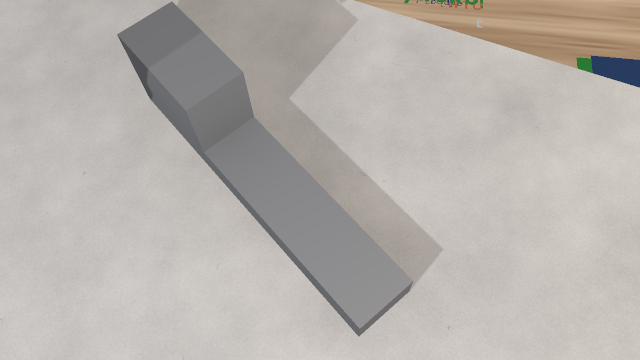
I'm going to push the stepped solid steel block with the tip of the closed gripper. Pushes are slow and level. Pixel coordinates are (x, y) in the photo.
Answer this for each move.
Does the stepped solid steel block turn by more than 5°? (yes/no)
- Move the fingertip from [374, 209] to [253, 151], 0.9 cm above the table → yes
